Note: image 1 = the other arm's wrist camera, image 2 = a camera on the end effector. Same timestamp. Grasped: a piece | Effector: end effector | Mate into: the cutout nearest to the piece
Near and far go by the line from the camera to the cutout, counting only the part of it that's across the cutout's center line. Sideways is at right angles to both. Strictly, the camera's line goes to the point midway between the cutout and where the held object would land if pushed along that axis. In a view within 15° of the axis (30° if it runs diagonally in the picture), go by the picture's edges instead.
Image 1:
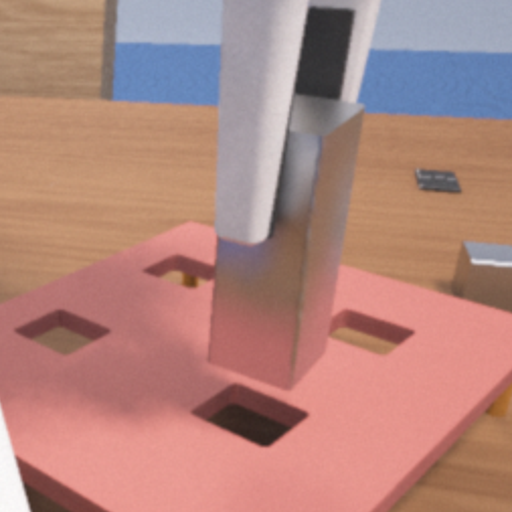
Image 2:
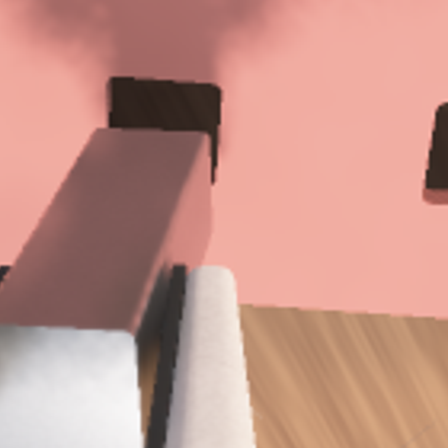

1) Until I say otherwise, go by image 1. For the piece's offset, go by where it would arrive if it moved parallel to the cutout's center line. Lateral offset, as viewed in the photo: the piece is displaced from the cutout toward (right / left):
Right
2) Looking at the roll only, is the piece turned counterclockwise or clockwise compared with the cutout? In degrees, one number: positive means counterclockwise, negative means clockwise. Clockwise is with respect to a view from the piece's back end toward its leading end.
5
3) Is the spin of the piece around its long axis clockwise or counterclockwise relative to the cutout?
counterclockwise
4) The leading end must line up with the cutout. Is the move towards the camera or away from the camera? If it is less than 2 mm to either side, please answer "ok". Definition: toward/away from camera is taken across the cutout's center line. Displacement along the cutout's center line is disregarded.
ok
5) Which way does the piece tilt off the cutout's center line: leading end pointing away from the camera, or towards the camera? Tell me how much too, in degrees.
away, 6°
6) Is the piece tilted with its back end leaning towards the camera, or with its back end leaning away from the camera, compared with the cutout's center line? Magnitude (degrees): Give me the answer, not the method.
towards, 6°
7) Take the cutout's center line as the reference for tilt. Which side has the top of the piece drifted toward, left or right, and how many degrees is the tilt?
Left, 2°
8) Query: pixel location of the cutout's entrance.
(249, 413)
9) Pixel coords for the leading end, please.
(266, 355)
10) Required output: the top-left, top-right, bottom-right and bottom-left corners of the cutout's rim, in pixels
(187, 413), (235, 381), (312, 413), (266, 449)
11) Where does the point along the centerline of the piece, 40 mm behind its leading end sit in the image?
(289, 155)
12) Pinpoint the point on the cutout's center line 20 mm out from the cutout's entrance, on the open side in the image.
(263, 323)
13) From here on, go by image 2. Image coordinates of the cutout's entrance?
(162, 132)
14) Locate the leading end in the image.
(153, 183)
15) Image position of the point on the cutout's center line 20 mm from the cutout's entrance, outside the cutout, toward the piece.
(149, 193)
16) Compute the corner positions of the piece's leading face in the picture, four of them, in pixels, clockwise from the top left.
(91, 127), (209, 132), (213, 237), (99, 231)
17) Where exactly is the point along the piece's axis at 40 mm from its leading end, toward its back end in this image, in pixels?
(78, 351)
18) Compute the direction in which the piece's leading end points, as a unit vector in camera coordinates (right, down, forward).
[0.09, -0.44, 0.89]
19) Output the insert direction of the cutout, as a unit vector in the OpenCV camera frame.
[-0.02, -0.43, 0.90]
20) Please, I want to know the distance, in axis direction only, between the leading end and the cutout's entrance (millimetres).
14 mm
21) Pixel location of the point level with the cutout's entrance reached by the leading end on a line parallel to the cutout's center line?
(161, 142)
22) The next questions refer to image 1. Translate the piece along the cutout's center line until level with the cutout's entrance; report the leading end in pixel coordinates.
(257, 416)
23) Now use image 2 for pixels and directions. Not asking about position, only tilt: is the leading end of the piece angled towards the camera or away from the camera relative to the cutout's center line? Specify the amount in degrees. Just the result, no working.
towards, 2°
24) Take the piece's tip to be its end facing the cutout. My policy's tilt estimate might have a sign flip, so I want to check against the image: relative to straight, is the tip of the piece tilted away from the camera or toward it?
The tip is tilted toward the camera.
